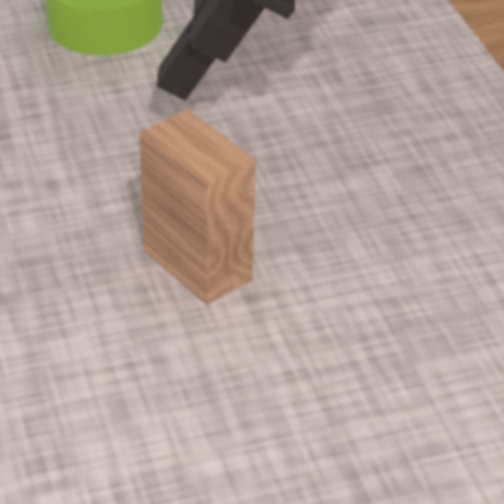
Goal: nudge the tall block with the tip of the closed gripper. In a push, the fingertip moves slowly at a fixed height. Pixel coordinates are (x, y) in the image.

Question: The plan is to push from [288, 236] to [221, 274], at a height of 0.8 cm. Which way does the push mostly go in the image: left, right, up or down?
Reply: left

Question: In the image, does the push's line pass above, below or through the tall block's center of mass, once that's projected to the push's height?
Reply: Below it

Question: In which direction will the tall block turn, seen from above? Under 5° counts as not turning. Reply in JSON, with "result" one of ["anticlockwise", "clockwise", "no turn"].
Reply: {"result": "clockwise"}
